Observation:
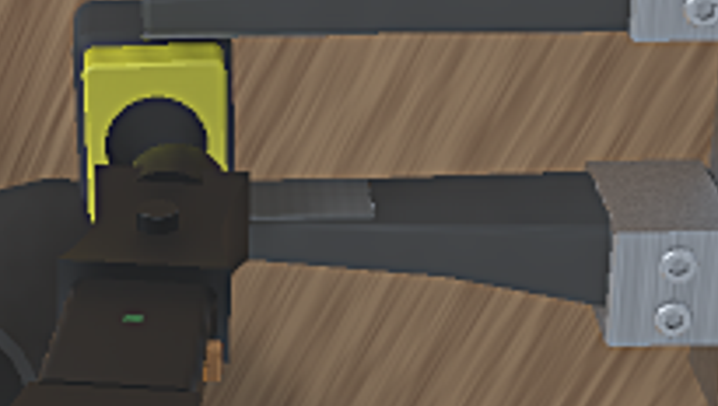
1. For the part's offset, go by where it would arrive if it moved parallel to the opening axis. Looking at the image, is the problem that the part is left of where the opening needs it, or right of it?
It's right of it.
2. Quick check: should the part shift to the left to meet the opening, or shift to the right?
It should shift to the left.
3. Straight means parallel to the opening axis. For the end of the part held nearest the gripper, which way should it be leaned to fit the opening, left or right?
right
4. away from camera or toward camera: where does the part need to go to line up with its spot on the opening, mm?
away from camera, 1.3 mm
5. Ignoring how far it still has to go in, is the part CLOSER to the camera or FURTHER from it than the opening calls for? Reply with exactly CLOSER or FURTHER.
CLOSER
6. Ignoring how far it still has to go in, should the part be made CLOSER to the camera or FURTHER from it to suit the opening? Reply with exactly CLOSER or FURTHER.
FURTHER
